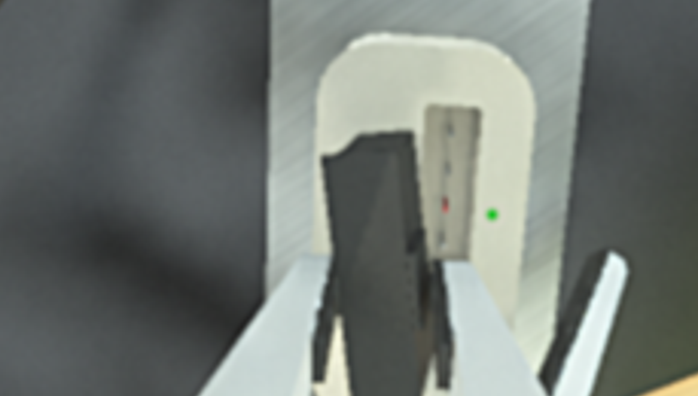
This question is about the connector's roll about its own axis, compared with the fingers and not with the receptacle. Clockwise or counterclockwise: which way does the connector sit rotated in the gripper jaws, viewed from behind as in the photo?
Counterclockwise

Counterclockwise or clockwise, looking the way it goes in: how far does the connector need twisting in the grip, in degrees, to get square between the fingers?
clockwise, 9 degrees

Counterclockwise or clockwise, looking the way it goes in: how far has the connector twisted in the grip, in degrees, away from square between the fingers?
counterclockwise, 9 degrees

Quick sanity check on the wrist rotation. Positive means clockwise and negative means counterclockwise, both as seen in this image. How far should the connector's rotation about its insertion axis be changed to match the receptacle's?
9°

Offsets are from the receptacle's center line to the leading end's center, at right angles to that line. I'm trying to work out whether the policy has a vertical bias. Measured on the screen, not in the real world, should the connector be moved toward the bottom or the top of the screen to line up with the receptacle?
Top

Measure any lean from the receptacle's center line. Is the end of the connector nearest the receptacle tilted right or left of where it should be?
right

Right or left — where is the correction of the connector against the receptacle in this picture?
Right

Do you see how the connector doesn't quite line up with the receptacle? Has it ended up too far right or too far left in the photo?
It's ended up too far left.

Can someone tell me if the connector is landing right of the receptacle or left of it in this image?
It's landing left of it.
